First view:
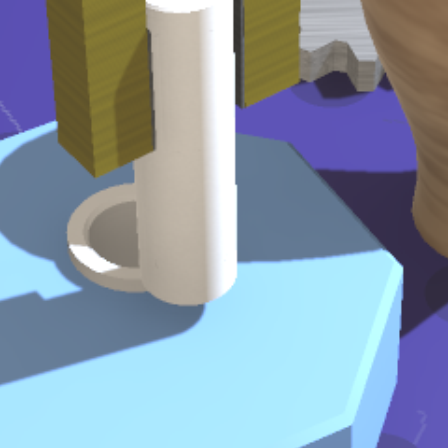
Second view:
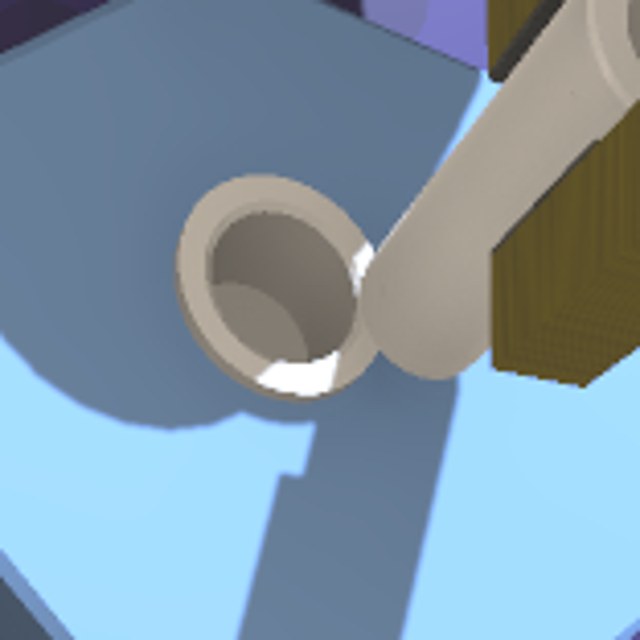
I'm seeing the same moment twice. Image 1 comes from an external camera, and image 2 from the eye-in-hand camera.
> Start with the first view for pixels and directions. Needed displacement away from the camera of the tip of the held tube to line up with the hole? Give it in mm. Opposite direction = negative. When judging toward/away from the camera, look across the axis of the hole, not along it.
14.3

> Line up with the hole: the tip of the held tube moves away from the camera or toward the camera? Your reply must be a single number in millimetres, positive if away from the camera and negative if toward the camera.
14.3

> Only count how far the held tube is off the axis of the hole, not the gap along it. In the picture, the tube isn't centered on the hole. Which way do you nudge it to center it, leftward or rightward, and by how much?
Leftward, 8.6 mm

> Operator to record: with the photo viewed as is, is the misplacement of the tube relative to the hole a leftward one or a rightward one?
Rightward

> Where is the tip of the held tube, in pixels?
(188, 271)

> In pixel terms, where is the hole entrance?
(137, 230)

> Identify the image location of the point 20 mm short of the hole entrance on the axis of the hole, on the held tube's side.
(132, 143)

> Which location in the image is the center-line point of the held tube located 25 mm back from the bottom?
(184, 161)

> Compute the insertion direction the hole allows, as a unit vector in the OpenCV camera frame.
[-0.01, 0.63, 0.78]

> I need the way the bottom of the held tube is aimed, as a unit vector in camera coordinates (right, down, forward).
[-0.01, 0.63, 0.78]

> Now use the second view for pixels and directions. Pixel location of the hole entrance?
(287, 285)

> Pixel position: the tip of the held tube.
(424, 309)

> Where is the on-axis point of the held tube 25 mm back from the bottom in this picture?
(504, 223)

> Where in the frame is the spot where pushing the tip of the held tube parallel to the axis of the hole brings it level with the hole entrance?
(417, 318)

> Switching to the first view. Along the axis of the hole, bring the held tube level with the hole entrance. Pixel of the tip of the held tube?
(188, 283)

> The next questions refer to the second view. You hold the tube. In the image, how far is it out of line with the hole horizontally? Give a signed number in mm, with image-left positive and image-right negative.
-16.7 mm

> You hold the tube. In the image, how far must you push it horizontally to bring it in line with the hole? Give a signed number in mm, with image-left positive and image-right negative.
+16.7 mm
